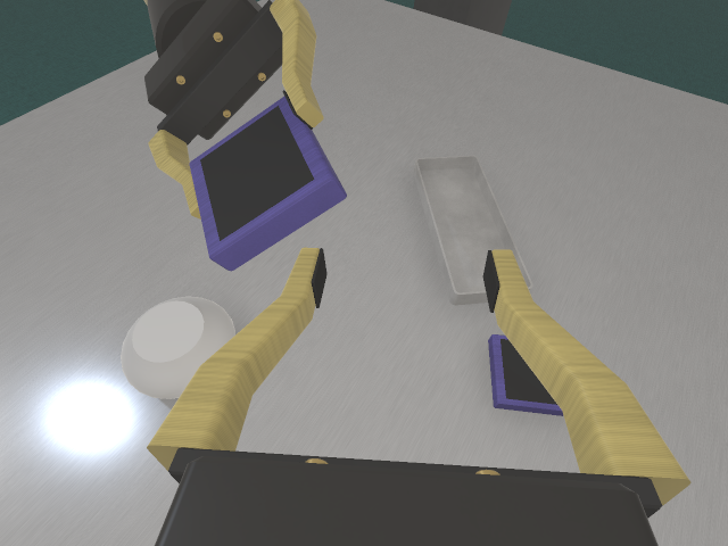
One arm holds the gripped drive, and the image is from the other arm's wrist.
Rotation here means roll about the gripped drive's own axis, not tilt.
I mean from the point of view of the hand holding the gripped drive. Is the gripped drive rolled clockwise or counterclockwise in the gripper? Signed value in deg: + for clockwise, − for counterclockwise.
-12
